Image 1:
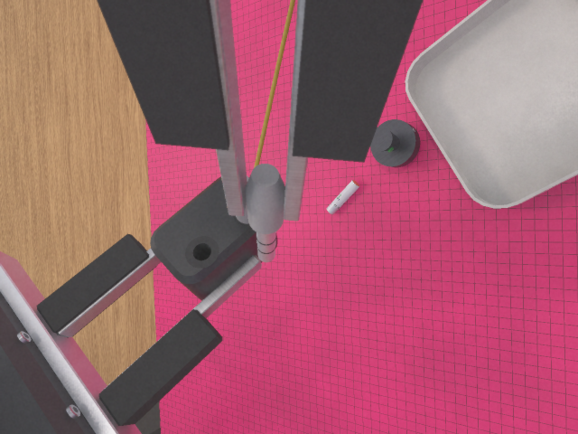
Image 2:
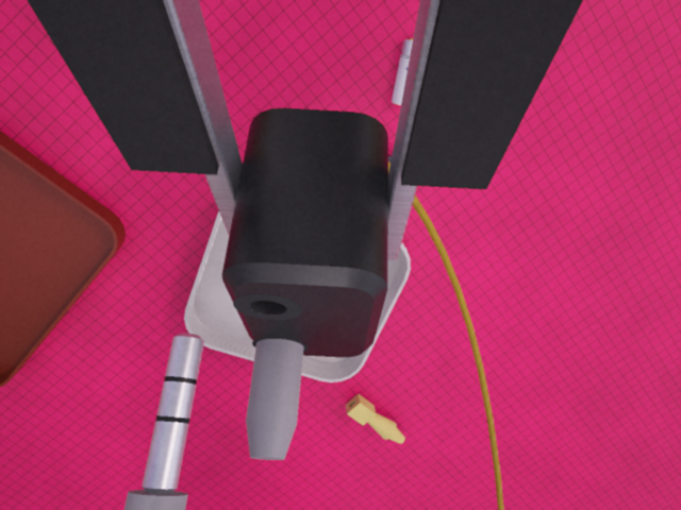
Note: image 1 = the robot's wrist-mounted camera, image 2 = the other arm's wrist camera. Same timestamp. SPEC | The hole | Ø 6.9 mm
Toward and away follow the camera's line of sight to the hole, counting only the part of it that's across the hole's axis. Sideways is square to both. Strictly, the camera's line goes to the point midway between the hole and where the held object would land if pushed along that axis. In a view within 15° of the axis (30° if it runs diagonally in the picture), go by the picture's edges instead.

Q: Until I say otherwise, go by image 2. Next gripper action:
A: Swing the held part's tail end 6 degrees nearer to the camera, pivoting on its leading end. Shift the held part 13.9 mm to the right and 20.1 mm nearer to the camera. Then push it straight in.
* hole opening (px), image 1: (202, 251)
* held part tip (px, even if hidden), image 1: (266, 255)
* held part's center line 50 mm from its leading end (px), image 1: (265, 182)
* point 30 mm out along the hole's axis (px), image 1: (177, 219)
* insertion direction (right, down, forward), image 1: [0.03, 0.40, 0.91]
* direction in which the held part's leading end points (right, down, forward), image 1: [-0.05, 0.45, 0.89]
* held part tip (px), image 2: (189, 335)
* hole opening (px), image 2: (268, 307)
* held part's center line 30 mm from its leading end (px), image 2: (158, 492)
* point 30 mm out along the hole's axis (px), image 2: (244, 490)
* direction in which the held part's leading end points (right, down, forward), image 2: [0.07, -0.92, 0.38]
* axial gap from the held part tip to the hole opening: 0.9 mm
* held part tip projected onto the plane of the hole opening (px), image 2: (190, 331)
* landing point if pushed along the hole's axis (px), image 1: (266, 256)

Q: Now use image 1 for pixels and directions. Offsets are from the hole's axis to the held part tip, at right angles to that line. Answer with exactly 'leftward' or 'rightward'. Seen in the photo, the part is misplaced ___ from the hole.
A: rightward

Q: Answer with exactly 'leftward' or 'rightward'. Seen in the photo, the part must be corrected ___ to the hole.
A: leftward
